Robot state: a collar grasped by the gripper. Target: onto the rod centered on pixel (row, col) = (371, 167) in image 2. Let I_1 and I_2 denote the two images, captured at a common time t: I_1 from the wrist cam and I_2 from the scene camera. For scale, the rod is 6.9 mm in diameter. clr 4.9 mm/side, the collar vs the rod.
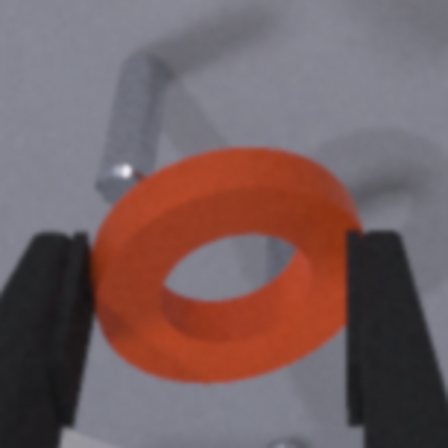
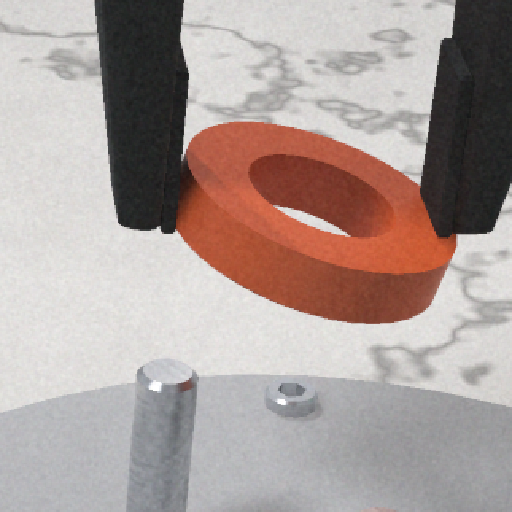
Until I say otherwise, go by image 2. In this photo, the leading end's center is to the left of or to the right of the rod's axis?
right

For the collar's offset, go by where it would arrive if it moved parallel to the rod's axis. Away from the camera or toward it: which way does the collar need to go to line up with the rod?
toward

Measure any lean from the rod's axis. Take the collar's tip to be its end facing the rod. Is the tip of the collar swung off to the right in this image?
No.

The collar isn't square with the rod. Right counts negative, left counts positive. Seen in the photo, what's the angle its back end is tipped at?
-14°

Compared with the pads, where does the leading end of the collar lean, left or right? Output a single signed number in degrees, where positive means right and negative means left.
-14
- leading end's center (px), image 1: (226, 248)
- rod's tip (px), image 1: (122, 191)
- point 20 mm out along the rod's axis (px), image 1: (99, 314)
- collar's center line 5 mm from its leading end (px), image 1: (234, 280)
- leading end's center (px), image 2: (301, 246)
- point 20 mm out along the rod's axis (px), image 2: (182, 208)
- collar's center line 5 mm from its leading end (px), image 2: (317, 206)
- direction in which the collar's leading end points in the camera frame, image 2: [-0.28, 0.79, 0.55]
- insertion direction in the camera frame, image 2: [-0.04, 0.83, 0.56]
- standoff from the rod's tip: 13.7 mm
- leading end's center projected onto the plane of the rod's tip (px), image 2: (288, 355)
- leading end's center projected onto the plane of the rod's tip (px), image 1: (234, 167)
